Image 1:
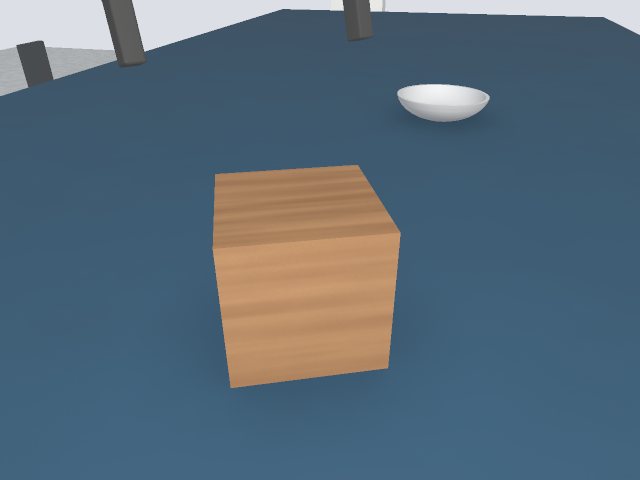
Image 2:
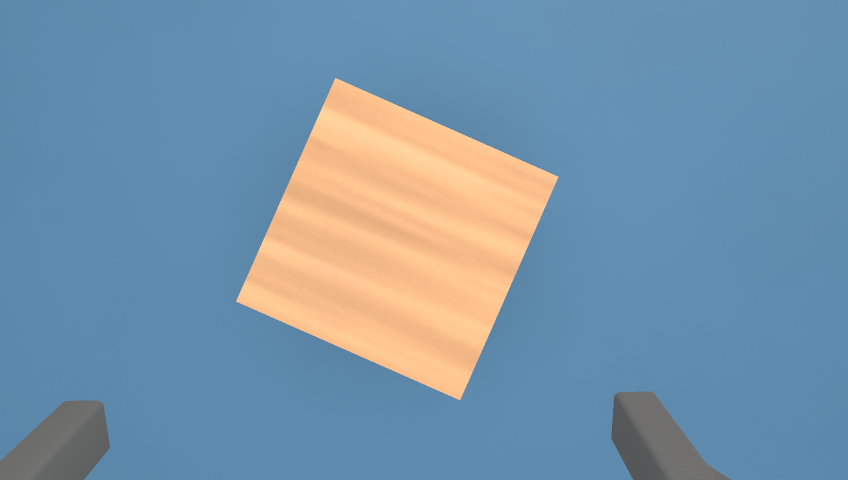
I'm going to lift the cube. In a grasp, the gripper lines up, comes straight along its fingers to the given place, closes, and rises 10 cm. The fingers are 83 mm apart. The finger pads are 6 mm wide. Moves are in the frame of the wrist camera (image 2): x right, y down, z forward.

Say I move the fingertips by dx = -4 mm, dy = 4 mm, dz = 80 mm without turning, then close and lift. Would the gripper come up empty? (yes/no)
yes

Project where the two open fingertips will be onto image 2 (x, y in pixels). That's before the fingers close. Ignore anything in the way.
(231, 360) and (518, 355)

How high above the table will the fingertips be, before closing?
22 mm

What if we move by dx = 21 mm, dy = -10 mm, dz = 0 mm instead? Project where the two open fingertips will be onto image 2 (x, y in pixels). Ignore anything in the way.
(234, 366) and (737, 358)
